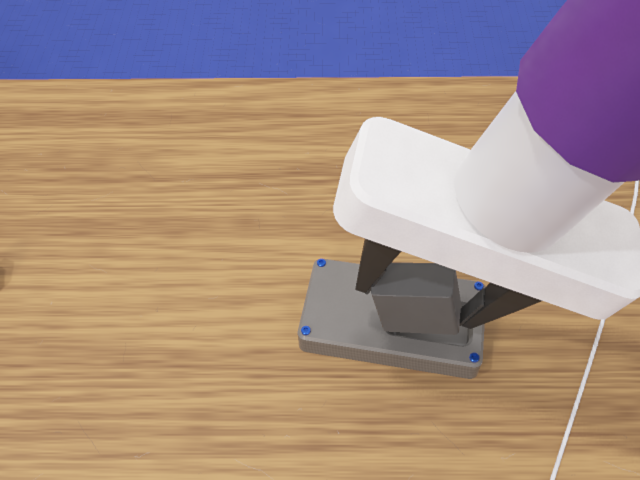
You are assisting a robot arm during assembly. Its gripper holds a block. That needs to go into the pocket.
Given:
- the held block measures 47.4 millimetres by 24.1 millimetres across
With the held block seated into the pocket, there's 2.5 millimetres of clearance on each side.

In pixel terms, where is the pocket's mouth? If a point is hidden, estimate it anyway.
(429, 318)

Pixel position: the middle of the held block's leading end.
(422, 316)

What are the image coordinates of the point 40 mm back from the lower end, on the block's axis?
(413, 280)

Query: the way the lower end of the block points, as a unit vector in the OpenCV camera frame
[0.24, 0.61, 0.75]

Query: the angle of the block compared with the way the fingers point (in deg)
32°

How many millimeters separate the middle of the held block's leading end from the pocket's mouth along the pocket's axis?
9.8 mm

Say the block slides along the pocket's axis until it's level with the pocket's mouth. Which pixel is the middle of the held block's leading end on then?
(420, 324)

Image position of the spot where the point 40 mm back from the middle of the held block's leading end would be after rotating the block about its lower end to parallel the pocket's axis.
(429, 282)

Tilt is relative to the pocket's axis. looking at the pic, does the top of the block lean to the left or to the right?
left

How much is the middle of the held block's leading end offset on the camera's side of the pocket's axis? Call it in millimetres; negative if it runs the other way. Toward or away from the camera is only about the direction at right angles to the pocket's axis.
5.7

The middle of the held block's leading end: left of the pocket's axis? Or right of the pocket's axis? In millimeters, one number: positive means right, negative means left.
-4.5

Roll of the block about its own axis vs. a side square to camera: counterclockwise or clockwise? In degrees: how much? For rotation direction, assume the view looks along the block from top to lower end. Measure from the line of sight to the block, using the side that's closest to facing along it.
Clockwise, 18°
